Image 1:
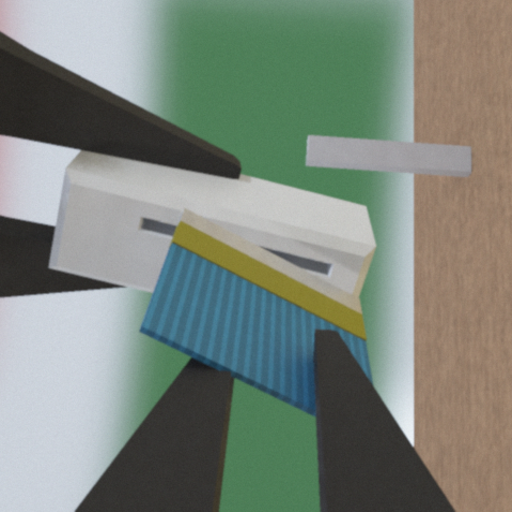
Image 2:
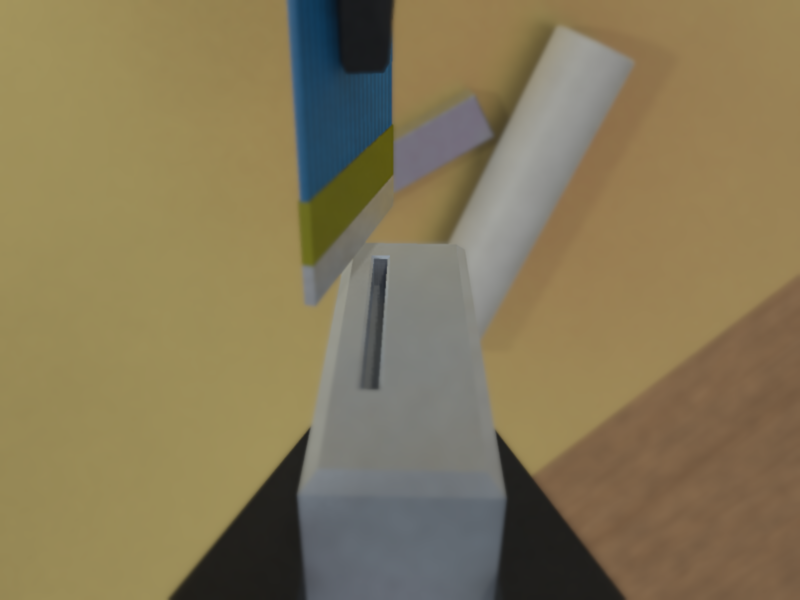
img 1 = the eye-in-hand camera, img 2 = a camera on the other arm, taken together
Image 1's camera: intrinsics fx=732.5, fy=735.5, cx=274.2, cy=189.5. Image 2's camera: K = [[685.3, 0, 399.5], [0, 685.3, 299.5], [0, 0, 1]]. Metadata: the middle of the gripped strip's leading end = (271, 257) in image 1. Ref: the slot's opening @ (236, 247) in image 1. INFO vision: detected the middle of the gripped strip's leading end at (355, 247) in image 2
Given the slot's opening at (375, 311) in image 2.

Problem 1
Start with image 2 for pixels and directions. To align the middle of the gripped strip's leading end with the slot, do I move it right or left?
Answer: right
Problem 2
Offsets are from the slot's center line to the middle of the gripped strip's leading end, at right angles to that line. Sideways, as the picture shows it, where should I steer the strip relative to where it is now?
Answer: Further right
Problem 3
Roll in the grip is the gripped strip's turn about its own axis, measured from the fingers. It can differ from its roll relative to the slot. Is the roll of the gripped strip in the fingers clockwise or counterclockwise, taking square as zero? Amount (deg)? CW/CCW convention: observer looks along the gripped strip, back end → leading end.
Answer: 28° clockwise
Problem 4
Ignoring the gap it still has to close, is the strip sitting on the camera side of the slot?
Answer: No
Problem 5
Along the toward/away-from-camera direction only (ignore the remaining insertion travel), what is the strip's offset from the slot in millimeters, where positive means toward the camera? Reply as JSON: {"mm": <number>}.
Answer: {"mm": -4.7}
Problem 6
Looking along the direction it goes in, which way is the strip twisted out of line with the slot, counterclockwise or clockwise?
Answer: It's twisted 15° clockwise out of line.
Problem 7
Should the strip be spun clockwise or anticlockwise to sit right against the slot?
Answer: anticlockwise
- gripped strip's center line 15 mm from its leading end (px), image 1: (268, 317)
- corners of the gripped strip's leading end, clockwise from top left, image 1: (185, 207), (359, 298), (354, 304), (181, 214)
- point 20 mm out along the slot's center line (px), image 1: (224, 325)
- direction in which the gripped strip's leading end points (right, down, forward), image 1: [0.02, -0.36, 0.93]
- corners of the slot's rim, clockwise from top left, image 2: (373, 256), (387, 256), (378, 387), (359, 387)
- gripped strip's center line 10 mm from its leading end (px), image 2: (353, 156)
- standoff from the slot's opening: 5.2 mm
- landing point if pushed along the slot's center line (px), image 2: (356, 290)
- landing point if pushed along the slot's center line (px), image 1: (272, 240)
